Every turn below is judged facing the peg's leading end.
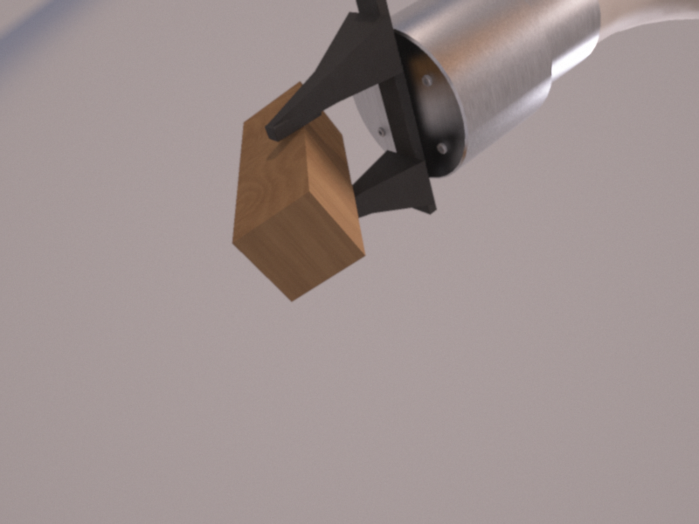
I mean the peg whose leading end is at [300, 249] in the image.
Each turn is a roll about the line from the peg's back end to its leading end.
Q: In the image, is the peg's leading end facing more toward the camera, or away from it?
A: toward
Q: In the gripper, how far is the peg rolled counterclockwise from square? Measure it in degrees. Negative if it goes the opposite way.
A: 19
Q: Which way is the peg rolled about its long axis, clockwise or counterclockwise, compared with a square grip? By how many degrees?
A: 19 degrees counterclockwise
